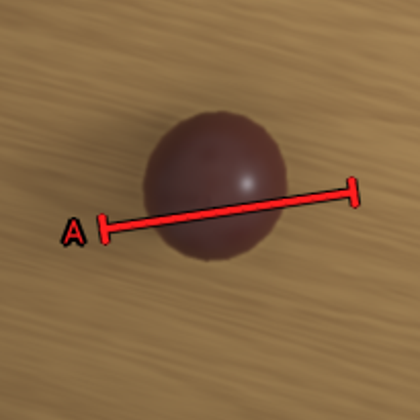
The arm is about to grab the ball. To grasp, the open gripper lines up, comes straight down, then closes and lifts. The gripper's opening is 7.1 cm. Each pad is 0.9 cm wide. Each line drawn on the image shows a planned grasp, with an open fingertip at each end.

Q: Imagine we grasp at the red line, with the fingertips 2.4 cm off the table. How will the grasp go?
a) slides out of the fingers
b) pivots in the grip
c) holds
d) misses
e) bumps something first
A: c
